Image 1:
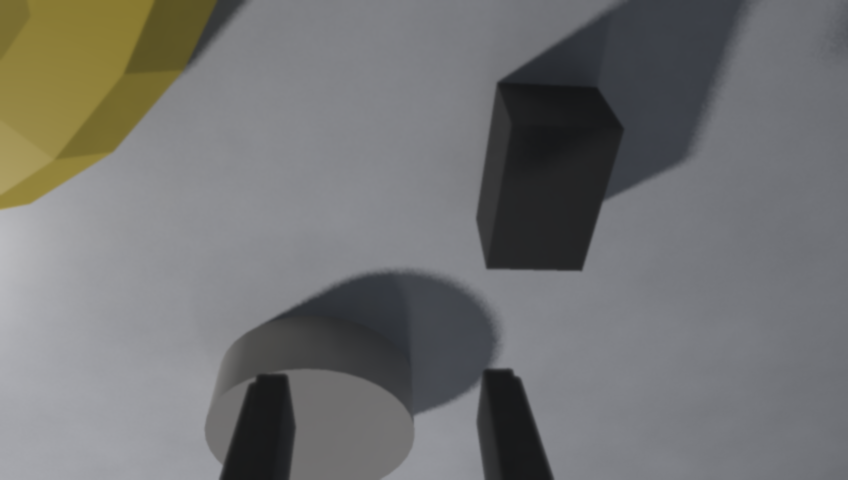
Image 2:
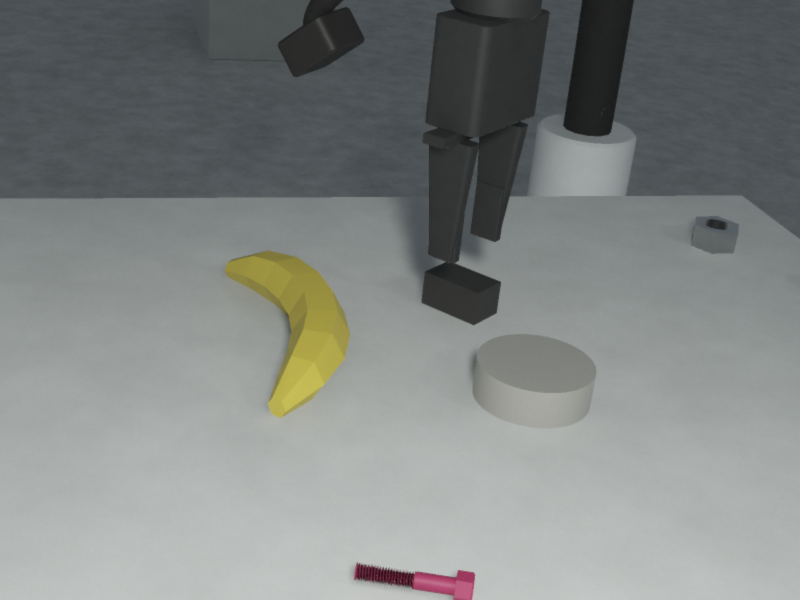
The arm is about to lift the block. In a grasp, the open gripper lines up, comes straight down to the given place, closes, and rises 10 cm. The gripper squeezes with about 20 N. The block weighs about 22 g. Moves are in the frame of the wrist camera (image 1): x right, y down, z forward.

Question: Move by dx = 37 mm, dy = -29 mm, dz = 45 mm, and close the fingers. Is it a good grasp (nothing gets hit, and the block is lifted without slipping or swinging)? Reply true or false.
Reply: true

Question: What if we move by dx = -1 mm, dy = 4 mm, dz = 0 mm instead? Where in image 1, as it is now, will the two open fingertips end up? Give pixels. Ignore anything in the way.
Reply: [286, 418] and [473, 413]

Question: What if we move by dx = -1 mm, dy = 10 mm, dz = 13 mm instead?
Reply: [299, 430] and [469, 425]

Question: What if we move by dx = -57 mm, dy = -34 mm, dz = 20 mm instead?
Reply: [71, 239] and [237, 237]

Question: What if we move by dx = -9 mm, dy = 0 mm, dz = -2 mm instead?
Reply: [245, 404] and [435, 399]
